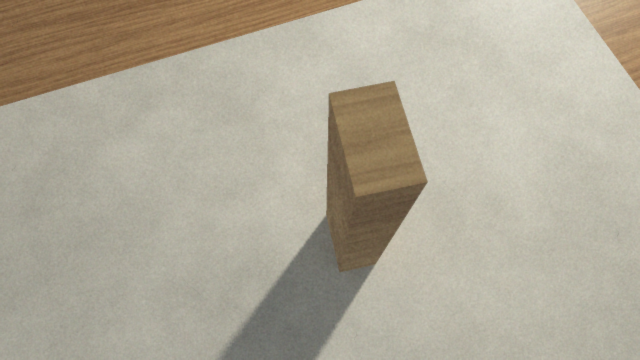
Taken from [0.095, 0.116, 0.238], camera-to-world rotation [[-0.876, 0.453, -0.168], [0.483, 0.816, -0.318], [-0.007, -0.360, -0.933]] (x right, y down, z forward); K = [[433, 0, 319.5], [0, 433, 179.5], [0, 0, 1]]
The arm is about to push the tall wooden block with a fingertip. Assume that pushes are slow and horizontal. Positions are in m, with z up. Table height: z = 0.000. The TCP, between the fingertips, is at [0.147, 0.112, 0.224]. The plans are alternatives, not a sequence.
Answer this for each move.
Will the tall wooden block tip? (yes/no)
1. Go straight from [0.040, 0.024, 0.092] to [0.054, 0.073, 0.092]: yes
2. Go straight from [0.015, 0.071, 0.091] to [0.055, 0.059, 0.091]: yes
